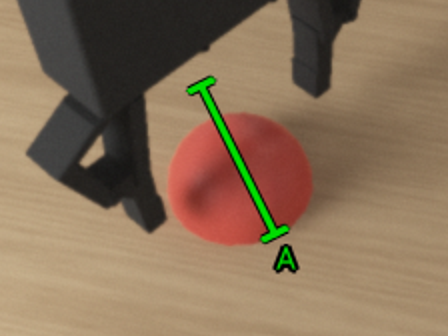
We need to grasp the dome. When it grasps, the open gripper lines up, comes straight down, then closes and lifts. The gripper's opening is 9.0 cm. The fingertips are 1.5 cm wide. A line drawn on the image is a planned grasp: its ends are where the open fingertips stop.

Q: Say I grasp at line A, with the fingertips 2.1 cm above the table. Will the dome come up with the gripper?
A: No
